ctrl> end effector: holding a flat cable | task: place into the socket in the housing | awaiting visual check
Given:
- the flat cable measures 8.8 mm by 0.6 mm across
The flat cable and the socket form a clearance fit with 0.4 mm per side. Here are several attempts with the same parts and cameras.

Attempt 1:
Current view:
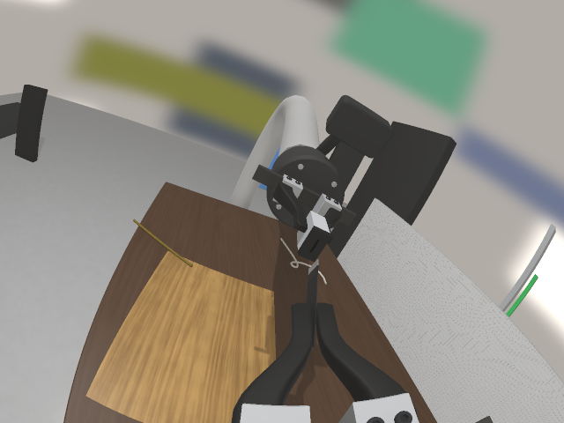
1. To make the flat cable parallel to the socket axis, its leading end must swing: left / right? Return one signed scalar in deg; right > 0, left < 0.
-8.4
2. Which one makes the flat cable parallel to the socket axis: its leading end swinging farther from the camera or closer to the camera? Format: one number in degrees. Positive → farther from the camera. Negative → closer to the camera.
10.4
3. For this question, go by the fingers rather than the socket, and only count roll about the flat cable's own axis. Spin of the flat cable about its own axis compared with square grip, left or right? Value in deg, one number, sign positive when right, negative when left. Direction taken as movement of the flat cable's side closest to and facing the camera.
23.5
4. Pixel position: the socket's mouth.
(314, 246)

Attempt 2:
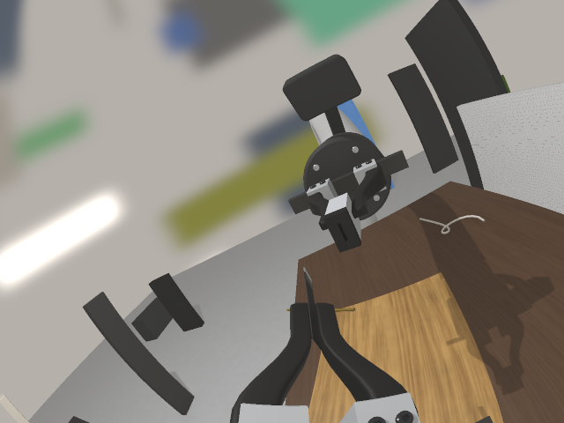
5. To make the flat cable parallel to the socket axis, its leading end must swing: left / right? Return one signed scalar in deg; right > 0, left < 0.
15.6
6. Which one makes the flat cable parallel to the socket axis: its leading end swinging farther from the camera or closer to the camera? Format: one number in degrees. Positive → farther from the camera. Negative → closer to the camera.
-3.3
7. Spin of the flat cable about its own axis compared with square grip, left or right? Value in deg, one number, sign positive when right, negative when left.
-29.6
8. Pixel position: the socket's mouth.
(342, 232)

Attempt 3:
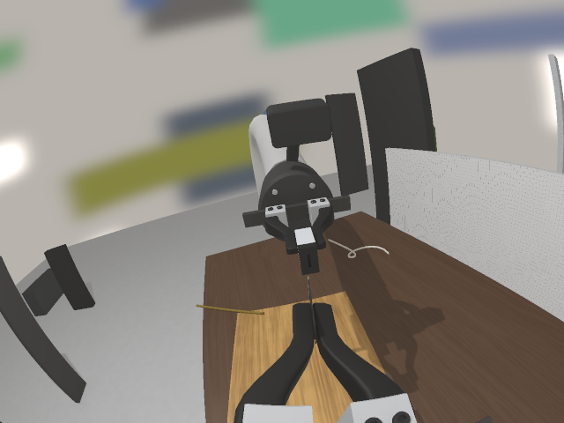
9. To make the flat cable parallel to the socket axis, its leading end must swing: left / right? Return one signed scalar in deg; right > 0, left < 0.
-1.1
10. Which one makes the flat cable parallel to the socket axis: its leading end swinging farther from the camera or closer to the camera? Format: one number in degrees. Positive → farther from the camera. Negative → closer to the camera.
-14.3
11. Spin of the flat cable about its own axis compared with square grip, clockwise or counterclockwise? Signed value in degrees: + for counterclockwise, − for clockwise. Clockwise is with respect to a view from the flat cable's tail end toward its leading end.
7.9
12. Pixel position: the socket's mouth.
(309, 261)

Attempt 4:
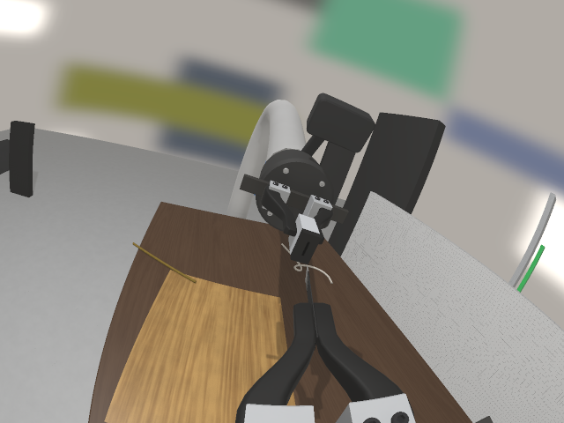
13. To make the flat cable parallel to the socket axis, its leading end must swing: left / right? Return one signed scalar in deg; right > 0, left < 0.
-1.7
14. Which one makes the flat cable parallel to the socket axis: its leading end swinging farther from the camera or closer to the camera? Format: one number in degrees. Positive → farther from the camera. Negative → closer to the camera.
-1.1
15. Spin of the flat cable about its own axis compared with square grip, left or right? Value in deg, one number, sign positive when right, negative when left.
0.0
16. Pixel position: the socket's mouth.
(305, 249)

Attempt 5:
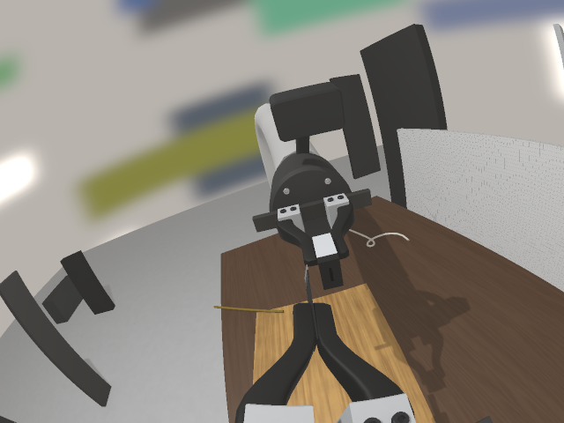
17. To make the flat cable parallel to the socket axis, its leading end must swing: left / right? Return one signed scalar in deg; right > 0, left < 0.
0.0
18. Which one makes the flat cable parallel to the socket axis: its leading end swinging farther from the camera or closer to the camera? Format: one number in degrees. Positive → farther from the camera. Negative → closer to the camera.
0.0
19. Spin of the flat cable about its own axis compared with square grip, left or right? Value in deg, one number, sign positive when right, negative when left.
0.0
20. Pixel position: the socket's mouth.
(331, 275)

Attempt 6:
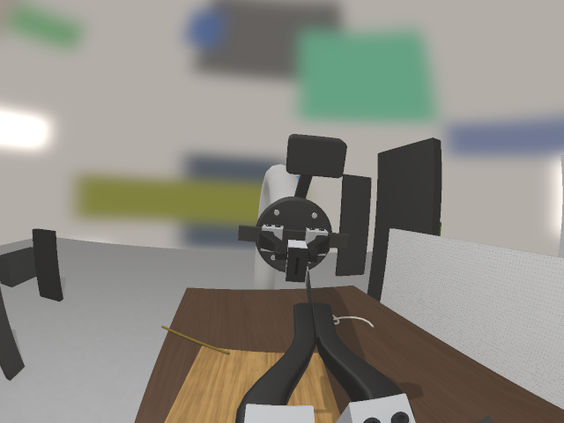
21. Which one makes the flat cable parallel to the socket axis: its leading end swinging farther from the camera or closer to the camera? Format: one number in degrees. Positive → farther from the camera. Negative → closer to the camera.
17.1
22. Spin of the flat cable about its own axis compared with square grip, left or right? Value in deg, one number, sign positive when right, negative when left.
0.5
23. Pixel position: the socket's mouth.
(296, 266)
